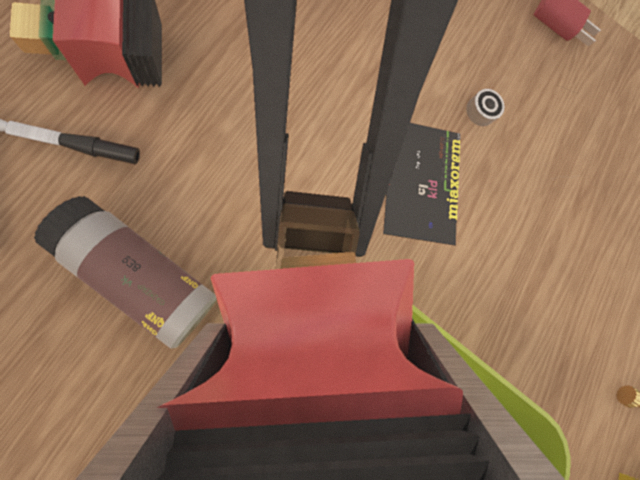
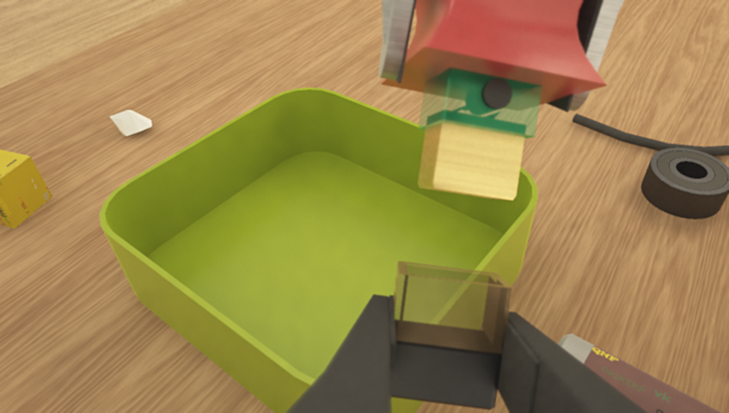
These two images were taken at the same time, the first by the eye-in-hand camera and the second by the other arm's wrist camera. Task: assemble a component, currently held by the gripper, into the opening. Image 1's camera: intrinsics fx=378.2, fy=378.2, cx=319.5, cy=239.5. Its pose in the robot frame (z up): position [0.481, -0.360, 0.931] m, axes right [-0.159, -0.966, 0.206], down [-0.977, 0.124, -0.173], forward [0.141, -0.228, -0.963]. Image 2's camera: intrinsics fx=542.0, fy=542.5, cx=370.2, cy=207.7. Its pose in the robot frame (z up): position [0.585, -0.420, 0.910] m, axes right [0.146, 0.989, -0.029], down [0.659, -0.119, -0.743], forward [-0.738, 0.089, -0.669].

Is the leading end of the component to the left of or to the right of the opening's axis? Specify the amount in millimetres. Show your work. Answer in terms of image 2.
Tip at (464, 193), opening at (451, 273)
Gap along the axis ≈ 21.0 mm
Pushed straight in, it lands at (453, 276)
Its miss has a component of 2.6 px to the right
Scale that way ≈ 3.98 px/mm
Offset = 2.6 / 3.98 = 0.7 mm
So: Right, 0.7 mm
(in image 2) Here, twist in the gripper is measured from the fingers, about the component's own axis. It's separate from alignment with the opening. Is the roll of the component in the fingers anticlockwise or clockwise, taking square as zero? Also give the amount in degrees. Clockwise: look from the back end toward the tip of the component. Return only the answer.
Anticlockwise, 5 degrees
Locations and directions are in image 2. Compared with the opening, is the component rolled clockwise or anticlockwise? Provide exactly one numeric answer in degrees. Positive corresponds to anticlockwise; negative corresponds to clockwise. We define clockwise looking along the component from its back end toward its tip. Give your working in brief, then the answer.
Across its tip, its midline runs from (426, 187) to (501, 199)
Matched to the opening, that would run from (424, 187) to (504, 199)
So it's rolled about 13° anticlockwise
So: +13
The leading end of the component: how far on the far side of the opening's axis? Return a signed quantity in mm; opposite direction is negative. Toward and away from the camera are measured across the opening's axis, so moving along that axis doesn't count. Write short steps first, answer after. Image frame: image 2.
Image 2: tip at (464, 193), opening at (451, 273)
Image 1: tip at (320, 272), opening at (316, 250)
Let g be the gap along the axis, d the offset away from image 2's camera, and s the offset to the right in image 2
s ≈ 0.7 mm
In image 2 it looks 20.0 mm out along the axis: 0.99 g + 0.17 d = 20.0
In image 1 it looks 6.4 mm out along the axis: 0.49 g + 0.83 d - 0.26 s = 6.4
Solving: g = 21.0 mm, d = -4.4 mm
So: -4.4
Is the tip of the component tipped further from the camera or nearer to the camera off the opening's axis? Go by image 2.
Nearer
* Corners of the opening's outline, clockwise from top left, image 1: (286, 228), (352, 235), (345, 271), (282, 265)
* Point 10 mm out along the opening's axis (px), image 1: (317, 265)
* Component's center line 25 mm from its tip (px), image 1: (320, 333)
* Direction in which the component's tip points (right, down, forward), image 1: [0.00, -0.51, 0.86]
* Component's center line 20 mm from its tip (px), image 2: (476, 113)
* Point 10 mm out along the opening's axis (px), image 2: (456, 235)
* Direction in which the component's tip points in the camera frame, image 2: [-0.14, 0.99, 0.01]
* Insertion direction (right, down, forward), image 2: [-0.12, 0.99, 0.07]
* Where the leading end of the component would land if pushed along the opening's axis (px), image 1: (318, 239)
